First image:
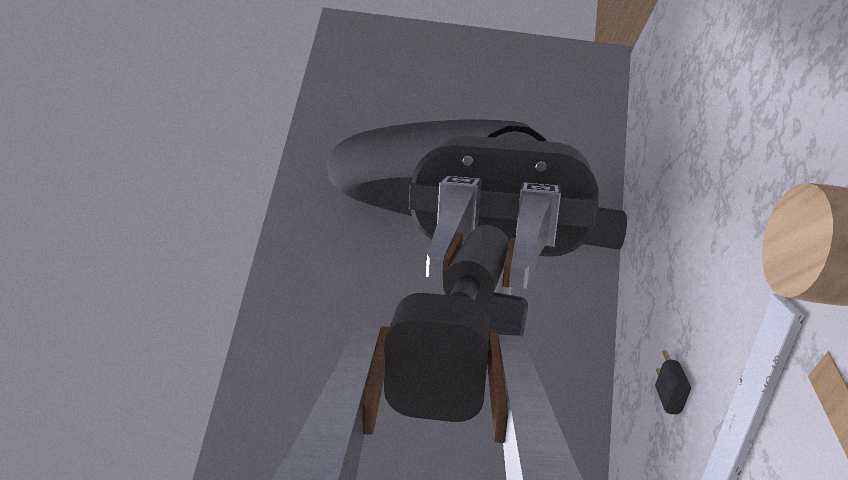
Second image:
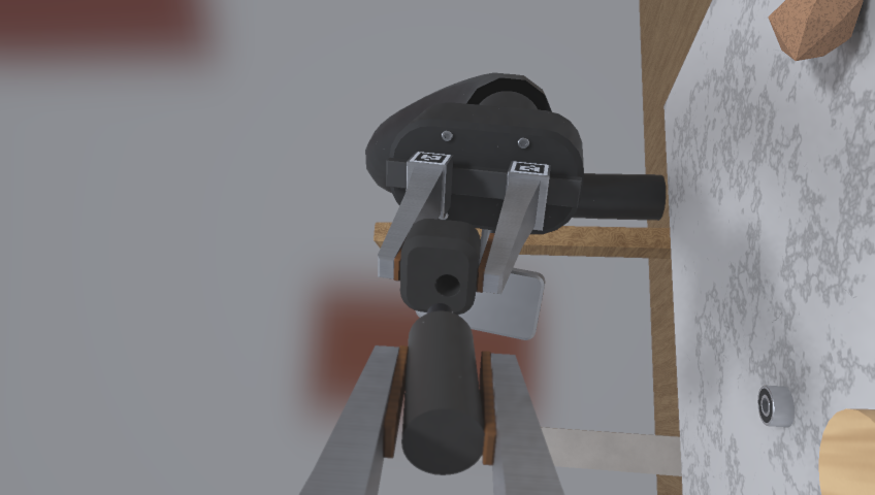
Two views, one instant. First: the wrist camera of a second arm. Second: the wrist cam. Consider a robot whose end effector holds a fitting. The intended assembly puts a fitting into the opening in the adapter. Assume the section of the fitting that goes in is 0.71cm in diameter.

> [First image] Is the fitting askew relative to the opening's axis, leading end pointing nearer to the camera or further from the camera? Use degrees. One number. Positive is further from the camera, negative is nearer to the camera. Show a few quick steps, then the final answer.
Leading end at x=459, y=302
30 mm back along its center line: x=478, y=265
If it were straight, that would be at x=466, y=260
The difference has a component of 2.0 px further from the camera
At about 2.76 px/mm, that's 2.0 / 2.76 = 0.7 mm
Its tail end leans asin(0.7 / 30) = 1° that way, so its leading end points nearer to the camera
=> -1
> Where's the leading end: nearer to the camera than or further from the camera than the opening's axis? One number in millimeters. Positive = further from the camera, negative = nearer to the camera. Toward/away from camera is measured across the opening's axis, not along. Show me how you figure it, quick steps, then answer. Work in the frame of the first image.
Leading end at x=459, y=302, opening at x=454, y=332
Gap along the axis ≈ 19.3 mm
Pushed straight in, it lands at x=454, y=338
Its miss has a component of 5.7 px further from the camera
Scale that way ≈ 3.45 px/mm
Offset = 5.7 / 3.45 = 1.7 mm
=> +1.7
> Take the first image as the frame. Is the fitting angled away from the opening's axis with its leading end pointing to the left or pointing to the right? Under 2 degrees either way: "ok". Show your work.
Leading end at x=459, y=302
30 mm back along its center line: x=478, y=265
If it were straight, that would be at x=466, y=260
The difference has a component of 12.7 px to the right
At about 3.02 px/mm, that's 12.7 / 3.02 = 4.2 mm
Its tail end leans asin(4.2 / 30) = 8° that way, so its leading end points to the left
=> Left
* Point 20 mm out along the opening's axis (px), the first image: x=460, y=296
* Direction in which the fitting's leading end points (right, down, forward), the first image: [-0.26, 0.32, -0.91]
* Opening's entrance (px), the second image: x=447, y=285
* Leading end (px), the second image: x=439, y=314
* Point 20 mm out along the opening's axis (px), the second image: x=439, y=321
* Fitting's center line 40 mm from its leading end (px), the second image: x=442, y=411
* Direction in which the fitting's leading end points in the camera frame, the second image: [-0.01, -0.39, 0.92]
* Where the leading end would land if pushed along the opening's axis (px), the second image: x=448, y=280
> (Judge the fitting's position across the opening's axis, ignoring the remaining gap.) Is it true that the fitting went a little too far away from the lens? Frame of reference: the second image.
No
